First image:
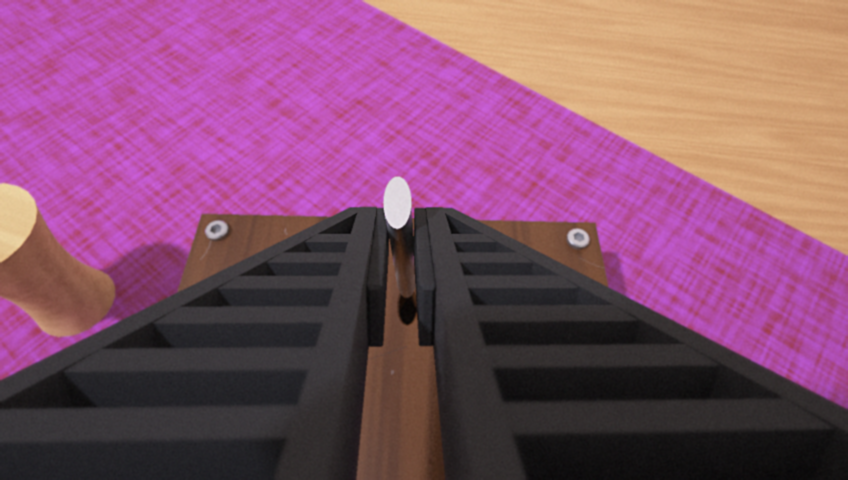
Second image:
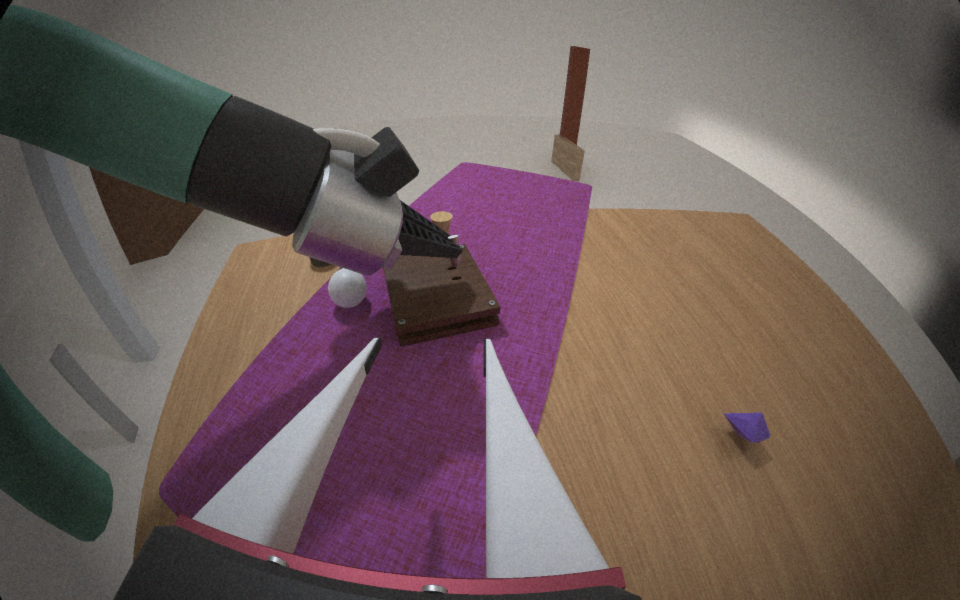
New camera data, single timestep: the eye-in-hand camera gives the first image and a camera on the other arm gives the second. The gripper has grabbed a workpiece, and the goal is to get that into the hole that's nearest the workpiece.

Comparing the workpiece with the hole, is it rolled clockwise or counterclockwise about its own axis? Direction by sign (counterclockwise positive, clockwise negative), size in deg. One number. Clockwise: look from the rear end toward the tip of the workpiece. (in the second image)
2.2
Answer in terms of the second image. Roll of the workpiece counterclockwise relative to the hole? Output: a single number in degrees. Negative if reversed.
2.2
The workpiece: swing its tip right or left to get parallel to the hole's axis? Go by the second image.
Left
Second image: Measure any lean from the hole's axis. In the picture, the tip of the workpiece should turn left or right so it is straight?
left
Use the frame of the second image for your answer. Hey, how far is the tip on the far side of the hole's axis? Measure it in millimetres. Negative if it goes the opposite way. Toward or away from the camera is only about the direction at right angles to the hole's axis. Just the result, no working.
0
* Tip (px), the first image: (406, 276)
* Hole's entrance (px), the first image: (407, 305)
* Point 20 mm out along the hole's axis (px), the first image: (406, 262)
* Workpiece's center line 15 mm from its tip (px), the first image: (402, 243)
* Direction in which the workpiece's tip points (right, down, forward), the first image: [0.02, 0.45, 0.89]
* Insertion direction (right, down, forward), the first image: [-0.02, 0.52, 0.85]
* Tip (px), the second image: (456, 265)
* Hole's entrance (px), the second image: (456, 278)
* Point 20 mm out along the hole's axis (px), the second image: (456, 259)
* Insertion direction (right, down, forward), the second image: [-0.04, 0.73, 0.68]
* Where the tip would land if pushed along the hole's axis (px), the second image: (456, 278)
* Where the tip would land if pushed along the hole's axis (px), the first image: (407, 304)
